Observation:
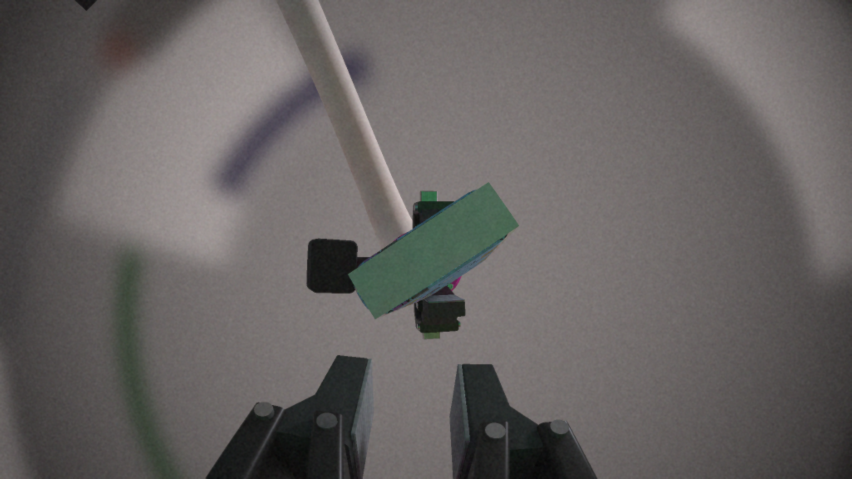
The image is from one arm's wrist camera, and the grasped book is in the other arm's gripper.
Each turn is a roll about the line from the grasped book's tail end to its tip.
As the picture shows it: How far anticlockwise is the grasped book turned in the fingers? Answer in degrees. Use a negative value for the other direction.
32
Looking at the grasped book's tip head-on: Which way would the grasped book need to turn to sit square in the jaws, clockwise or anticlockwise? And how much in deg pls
Clockwise, 32 degrees
